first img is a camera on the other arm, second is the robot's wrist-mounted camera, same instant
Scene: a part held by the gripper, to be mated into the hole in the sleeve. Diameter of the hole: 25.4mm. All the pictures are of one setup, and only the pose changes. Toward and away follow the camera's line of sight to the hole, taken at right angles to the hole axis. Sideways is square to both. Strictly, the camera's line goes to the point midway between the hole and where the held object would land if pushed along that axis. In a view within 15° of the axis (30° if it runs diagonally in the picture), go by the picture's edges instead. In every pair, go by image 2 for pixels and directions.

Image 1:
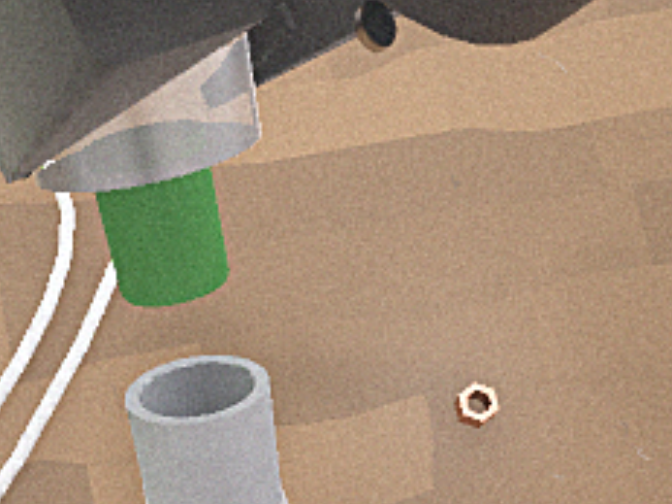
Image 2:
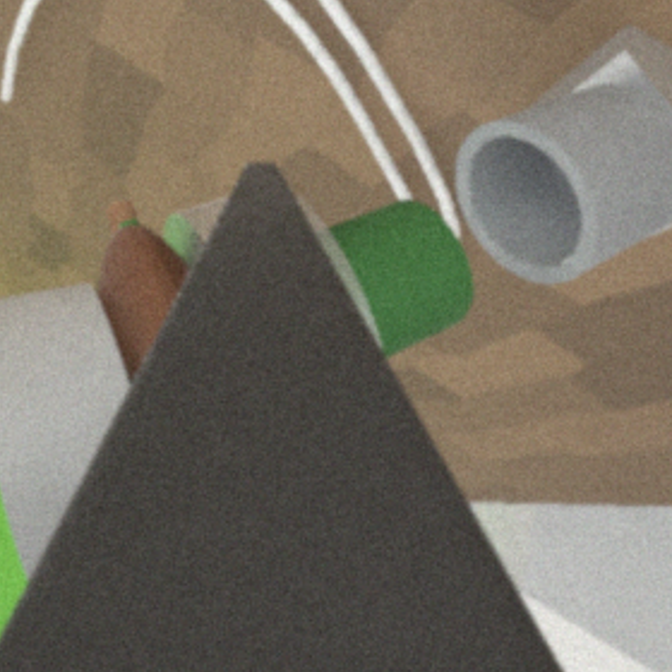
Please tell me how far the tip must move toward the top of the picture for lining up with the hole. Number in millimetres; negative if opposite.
2
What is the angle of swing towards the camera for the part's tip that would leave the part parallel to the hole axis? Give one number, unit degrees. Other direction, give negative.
-3
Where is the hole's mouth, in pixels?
[518, 202]
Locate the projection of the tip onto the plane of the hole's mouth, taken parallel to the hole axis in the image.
[522, 215]

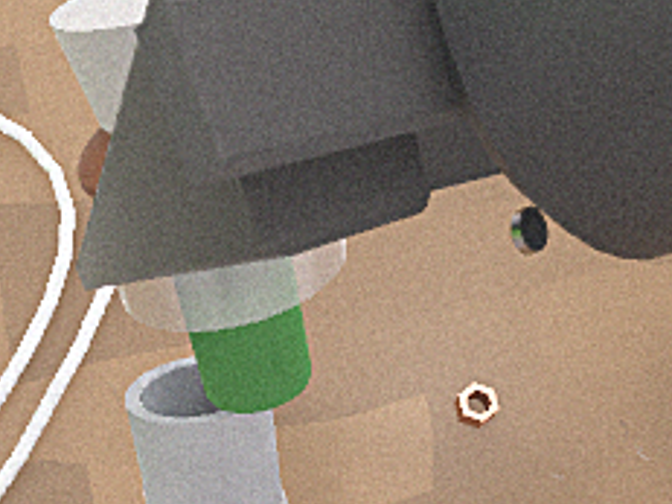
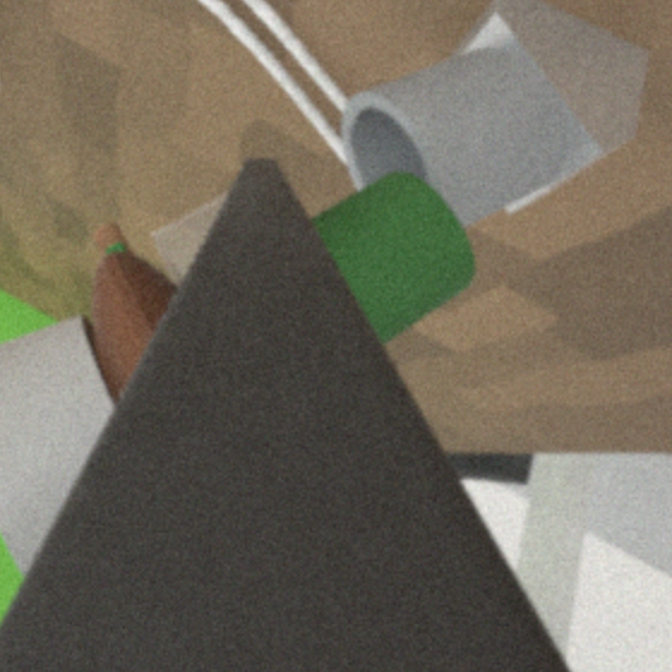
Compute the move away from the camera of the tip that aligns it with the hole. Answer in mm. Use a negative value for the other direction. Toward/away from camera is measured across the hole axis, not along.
14
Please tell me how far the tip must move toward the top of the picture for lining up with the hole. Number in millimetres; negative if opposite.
12
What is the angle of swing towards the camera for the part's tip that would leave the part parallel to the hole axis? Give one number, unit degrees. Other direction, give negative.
-5
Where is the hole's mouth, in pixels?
[387, 170]
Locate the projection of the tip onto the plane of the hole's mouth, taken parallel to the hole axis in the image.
[454, 214]
